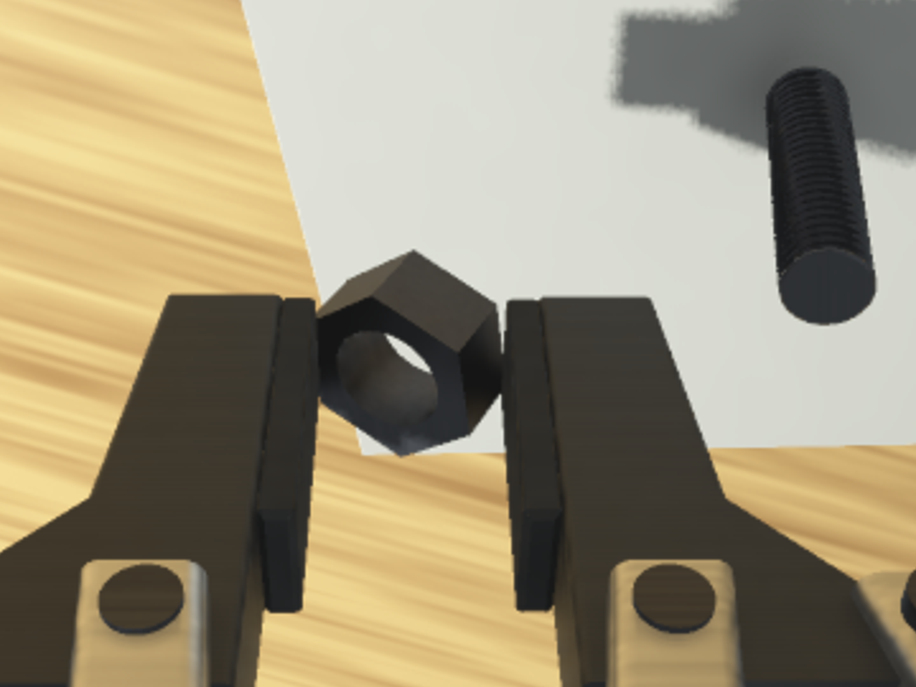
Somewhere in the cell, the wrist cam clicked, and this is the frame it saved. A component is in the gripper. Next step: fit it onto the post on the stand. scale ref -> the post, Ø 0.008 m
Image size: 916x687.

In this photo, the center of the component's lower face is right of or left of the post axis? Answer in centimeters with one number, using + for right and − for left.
-3.10

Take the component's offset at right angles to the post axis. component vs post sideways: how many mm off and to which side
31.0 mm, left

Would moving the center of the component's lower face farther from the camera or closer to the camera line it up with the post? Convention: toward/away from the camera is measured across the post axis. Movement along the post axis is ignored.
farther

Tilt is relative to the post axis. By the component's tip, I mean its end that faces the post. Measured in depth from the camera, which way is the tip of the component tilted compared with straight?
Away from the camera

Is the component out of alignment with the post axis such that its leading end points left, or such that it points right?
right

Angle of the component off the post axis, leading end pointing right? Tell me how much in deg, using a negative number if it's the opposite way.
18.3

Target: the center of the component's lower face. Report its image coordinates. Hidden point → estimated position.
(428, 329)

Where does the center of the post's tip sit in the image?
(827, 289)

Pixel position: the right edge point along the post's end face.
(875, 292)

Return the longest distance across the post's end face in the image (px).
97 px

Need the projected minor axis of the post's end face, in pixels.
75 px

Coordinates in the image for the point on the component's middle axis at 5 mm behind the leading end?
(398, 365)

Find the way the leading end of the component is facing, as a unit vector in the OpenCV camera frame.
[0.44, -0.54, 0.72]

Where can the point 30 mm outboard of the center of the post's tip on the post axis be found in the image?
(858, 569)

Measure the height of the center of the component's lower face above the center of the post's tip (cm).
1.08 cm

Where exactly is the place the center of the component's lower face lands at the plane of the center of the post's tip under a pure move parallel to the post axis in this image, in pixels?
(448, 248)

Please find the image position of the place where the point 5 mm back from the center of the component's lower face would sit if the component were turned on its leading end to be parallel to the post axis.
(418, 371)

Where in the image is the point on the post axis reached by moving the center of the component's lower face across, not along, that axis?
(836, 376)
